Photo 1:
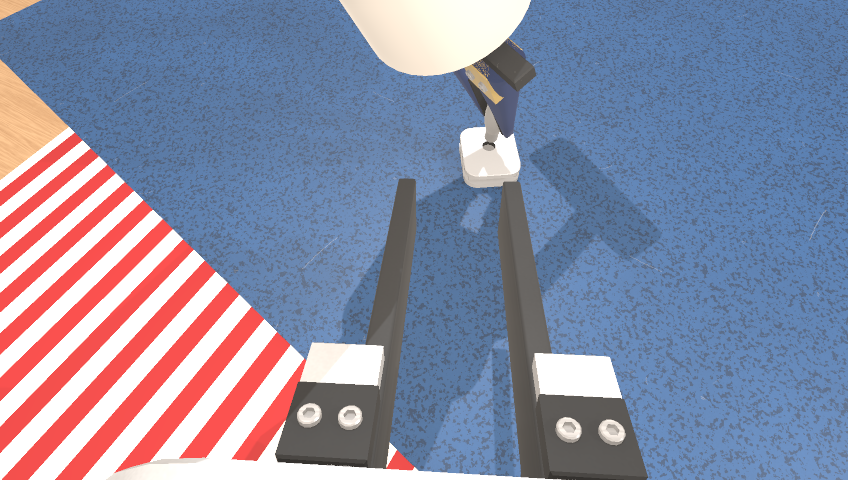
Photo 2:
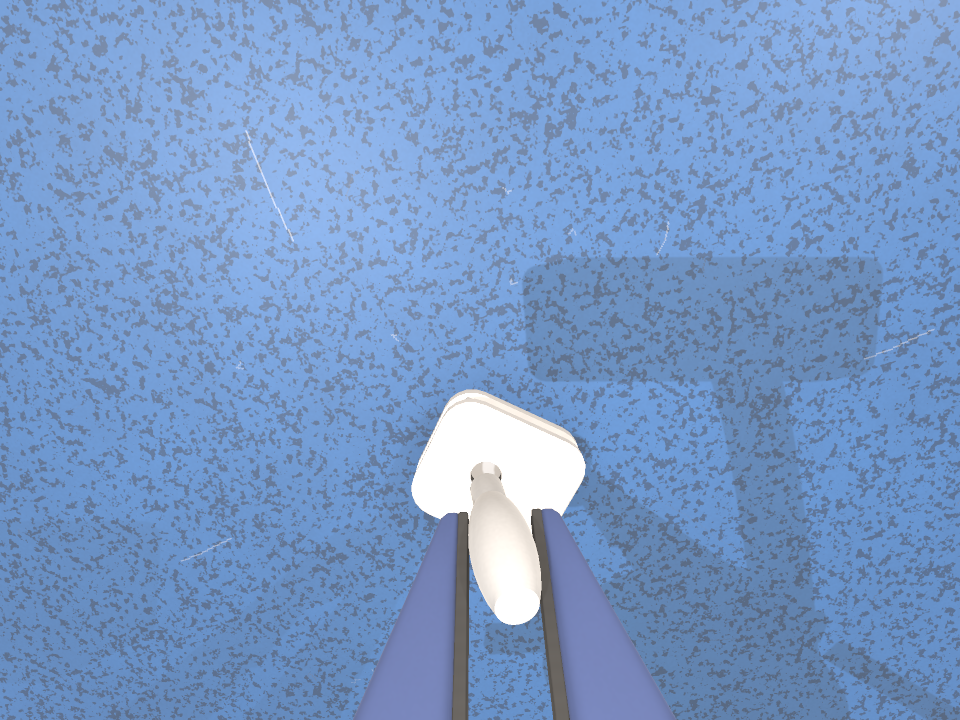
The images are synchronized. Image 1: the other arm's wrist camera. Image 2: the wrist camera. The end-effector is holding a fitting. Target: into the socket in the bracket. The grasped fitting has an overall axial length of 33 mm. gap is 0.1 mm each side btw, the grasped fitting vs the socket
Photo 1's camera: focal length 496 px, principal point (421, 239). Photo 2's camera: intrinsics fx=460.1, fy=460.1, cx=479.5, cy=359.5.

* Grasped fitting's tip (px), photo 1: (491, 137)
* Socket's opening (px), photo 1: (488, 145)
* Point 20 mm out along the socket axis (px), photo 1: (492, 119)
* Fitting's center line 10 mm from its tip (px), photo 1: (493, 126)
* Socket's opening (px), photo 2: (485, 475)
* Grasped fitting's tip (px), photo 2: (485, 486)
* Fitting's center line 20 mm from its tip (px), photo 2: (501, 547)
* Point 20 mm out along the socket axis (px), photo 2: (486, 526)
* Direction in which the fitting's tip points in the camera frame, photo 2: [-0.13, -0.28, 0.95]
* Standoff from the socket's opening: 6.3 mm
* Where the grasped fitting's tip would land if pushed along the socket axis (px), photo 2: (485, 473)
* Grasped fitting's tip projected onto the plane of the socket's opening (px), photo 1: (489, 145)
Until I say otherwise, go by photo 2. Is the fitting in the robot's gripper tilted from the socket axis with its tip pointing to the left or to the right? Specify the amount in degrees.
8 degrees left
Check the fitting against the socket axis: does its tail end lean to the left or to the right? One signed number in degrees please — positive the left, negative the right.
-8
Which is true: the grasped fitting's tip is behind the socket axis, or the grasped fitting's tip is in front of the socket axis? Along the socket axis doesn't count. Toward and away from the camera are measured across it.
In front
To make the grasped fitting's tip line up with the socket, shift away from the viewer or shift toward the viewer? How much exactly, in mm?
0.7 mm away
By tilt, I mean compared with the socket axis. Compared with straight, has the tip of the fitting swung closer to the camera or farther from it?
closer
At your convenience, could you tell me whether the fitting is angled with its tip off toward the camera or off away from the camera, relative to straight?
Toward
